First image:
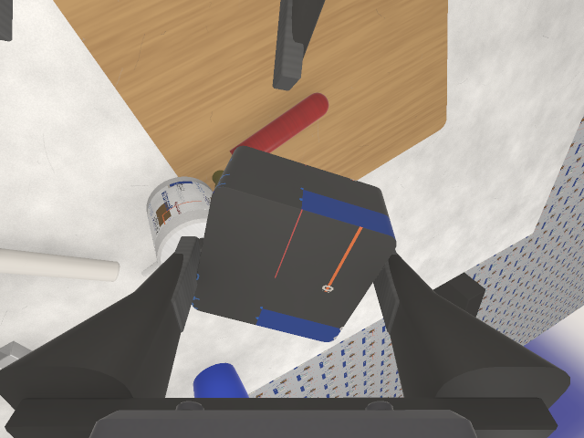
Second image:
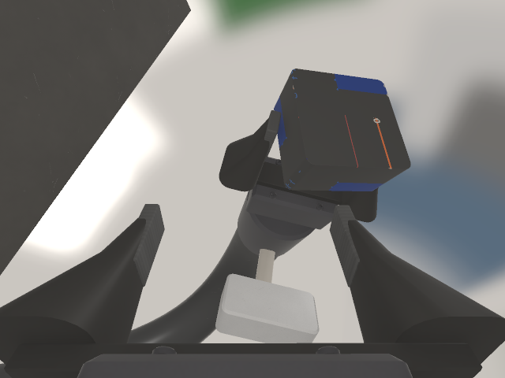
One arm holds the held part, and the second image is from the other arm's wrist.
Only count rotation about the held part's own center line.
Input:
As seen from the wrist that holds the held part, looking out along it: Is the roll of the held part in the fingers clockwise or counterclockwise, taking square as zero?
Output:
clockwise

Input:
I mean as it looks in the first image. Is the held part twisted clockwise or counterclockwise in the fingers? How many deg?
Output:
clockwise, 16 degrees

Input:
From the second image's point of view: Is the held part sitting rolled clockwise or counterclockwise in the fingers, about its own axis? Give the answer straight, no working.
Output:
counterclockwise

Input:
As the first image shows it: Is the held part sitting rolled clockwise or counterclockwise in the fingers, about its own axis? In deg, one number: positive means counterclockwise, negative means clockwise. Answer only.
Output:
-16
